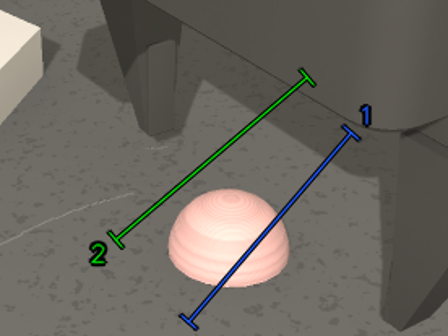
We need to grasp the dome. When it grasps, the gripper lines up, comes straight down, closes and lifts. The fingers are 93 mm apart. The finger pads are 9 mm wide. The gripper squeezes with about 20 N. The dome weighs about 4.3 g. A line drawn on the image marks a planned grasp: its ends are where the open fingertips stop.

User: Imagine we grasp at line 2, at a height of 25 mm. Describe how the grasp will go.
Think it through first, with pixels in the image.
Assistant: Open fingertips: (115, 239) and (307, 77)
Way in: clear.
Between the pads: nothing. They close 10 mm short of it.
Answer: The fingers miss it, and close on air.
